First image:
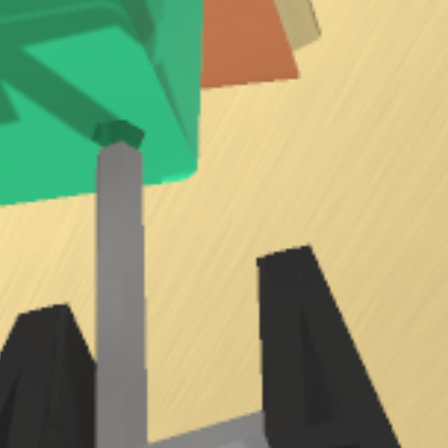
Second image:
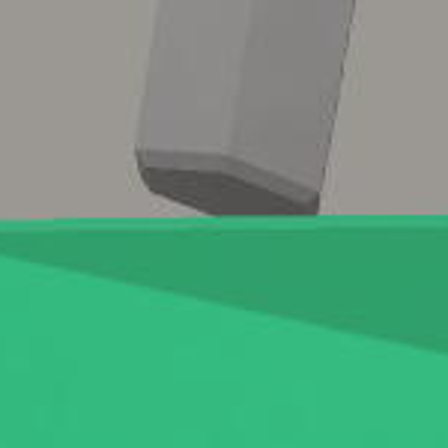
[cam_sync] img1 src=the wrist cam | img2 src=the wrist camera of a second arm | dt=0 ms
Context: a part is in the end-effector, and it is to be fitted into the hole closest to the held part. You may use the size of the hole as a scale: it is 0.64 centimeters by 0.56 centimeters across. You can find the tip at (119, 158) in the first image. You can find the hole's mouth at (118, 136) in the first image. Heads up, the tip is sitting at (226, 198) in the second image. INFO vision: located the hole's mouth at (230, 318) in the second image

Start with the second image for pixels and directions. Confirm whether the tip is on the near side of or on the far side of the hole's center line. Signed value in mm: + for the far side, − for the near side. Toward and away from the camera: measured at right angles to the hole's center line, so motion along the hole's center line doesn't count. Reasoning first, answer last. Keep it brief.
The second image: tip at (226, 198), hole at (230, 318)
The first image: tip at (119, 158), hole at (118, 136)
Let g be the gap along the axis, d the offset away from the second image's camera, and s the offset to the right in the second image
s ≈ -0.1 mm
In the second image it looks 3.0 mm out along the axis: 0.94 g - 0.33 d = 3.0
In the first image it looks 0.3 mm across the axis (right is positive): -0.89 d - 0.46 s = 0.3
Solving: g = 3.1 mm, d = -0.3 mm
So: -0.3

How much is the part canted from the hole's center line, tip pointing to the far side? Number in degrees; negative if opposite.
9

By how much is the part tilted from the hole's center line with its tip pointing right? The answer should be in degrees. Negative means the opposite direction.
-11

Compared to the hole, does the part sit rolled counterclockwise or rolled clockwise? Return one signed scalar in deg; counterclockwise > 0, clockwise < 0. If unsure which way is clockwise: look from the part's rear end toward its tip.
7
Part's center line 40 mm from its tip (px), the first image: (121, 432)
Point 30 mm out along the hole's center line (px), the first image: (103, 369)
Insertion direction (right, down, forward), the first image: [0.04, -0.87, 0.49]
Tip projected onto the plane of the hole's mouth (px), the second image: (228, 314)
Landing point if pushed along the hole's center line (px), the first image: (120, 136)
